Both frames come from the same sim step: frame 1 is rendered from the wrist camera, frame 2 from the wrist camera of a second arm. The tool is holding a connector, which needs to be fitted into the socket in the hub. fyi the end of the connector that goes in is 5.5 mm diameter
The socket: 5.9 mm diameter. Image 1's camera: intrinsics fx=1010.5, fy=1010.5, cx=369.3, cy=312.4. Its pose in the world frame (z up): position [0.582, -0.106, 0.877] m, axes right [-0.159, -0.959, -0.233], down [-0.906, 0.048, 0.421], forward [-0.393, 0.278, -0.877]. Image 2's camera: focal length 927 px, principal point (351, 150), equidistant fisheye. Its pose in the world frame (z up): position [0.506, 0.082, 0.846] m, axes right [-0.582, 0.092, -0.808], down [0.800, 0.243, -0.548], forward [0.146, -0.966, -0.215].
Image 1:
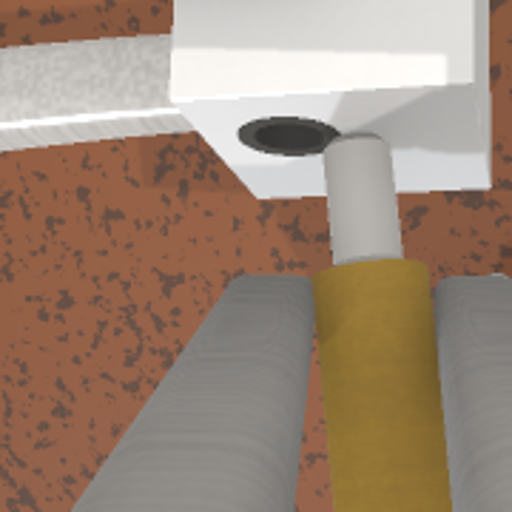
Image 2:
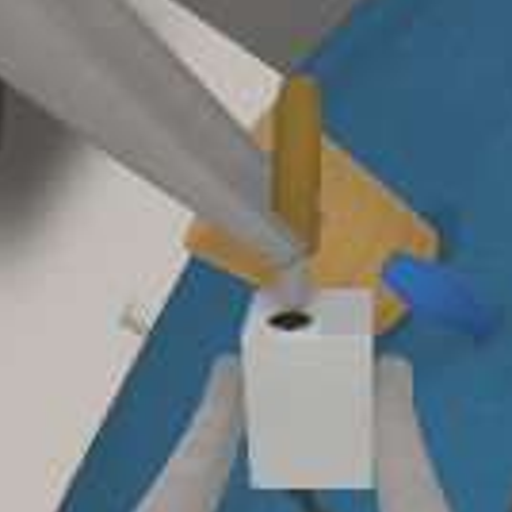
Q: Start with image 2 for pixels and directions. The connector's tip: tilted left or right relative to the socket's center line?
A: left
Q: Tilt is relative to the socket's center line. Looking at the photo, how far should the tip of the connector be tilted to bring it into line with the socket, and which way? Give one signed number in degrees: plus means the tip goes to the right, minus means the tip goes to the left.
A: 3°
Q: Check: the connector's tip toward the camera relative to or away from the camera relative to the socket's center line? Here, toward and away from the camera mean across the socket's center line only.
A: away
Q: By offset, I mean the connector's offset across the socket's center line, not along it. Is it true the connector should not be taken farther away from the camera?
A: Yes
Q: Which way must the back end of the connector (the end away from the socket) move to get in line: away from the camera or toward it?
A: Toward it
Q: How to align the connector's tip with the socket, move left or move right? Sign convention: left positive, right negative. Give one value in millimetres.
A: 0.6
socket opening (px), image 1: (289, 137)
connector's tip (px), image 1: (355, 140)
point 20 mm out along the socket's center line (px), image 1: (283, 381)
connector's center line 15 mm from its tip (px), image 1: (375, 323)
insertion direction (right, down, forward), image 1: [0.01, -0.98, 0.20]
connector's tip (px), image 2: (292, 306)
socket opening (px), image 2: (290, 320)
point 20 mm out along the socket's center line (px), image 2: (286, 219)
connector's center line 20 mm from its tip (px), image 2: (295, 203)
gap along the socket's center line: 0.6 mm
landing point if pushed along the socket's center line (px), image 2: (292, 308)
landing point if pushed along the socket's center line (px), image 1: (355, 133)
